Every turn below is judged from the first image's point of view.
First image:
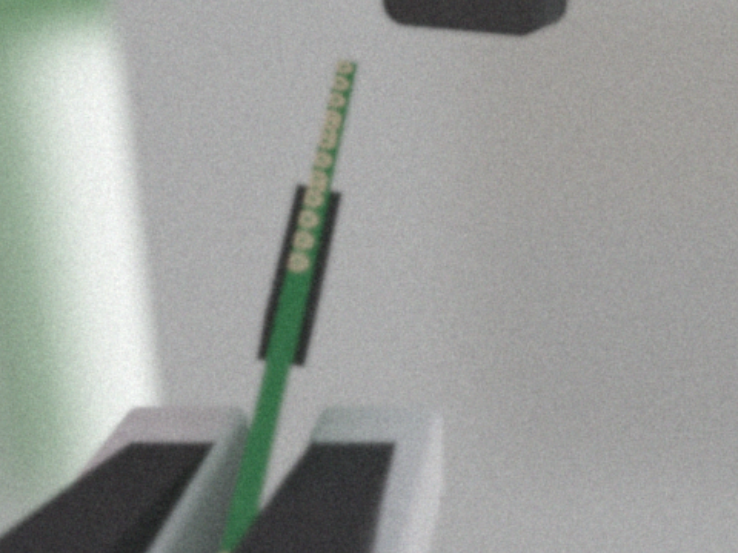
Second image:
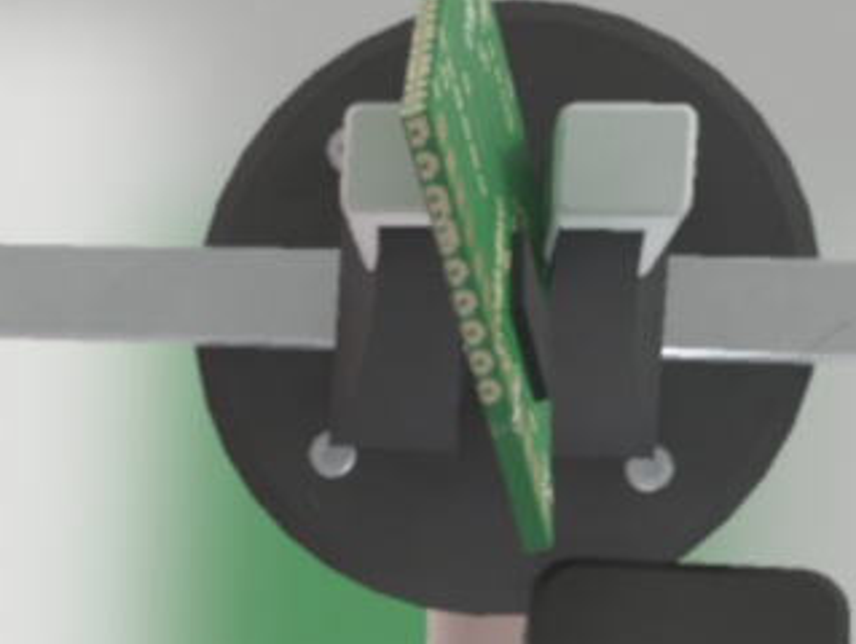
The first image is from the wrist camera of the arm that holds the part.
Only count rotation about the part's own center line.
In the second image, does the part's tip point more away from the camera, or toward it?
toward
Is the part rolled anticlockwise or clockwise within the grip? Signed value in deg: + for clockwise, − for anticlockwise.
17.2
